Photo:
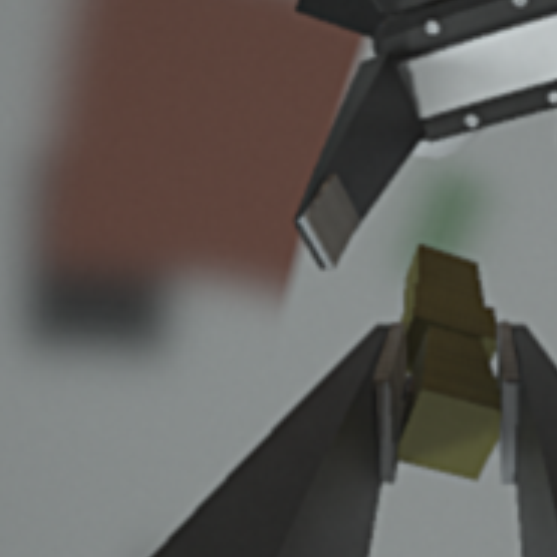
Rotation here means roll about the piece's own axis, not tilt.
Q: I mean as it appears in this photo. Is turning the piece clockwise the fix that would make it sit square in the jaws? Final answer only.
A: no
